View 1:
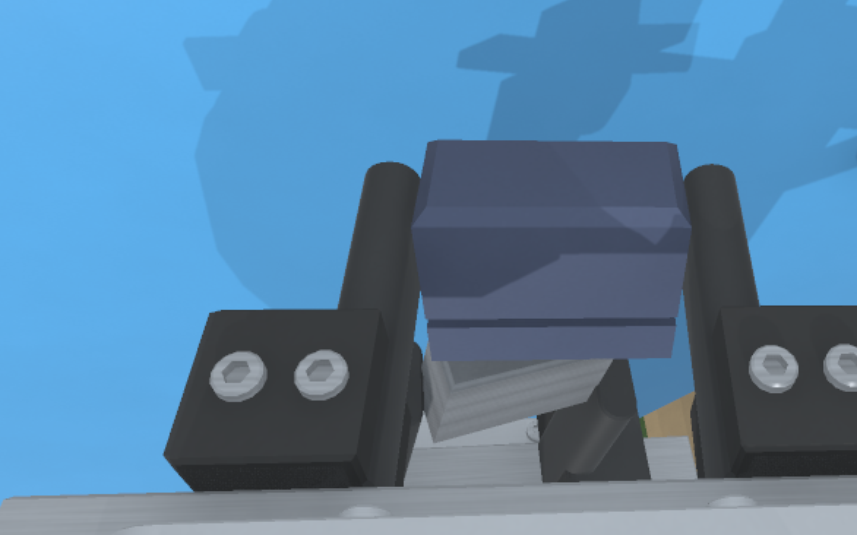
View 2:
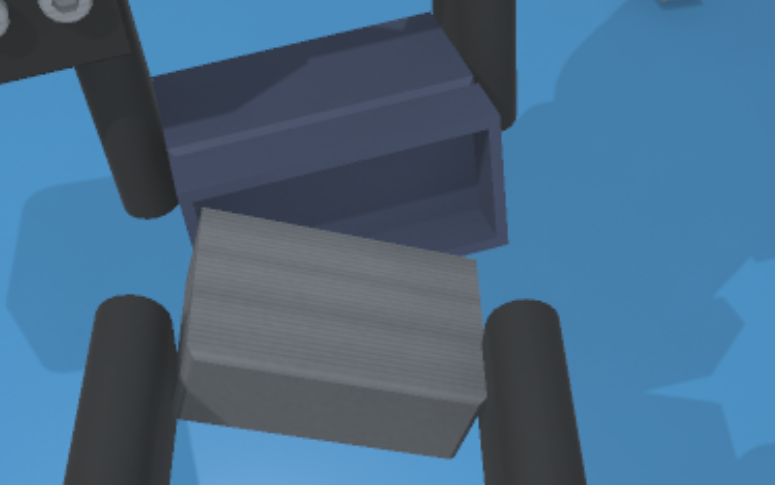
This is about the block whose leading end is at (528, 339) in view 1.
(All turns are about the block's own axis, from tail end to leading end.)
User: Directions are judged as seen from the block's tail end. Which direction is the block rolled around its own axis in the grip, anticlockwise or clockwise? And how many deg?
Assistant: clockwise, 14°
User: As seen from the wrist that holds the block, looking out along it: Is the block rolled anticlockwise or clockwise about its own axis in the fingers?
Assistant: clockwise
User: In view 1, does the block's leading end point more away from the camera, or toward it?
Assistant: toward
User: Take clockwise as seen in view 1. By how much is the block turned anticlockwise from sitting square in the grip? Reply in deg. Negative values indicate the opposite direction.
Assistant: 14
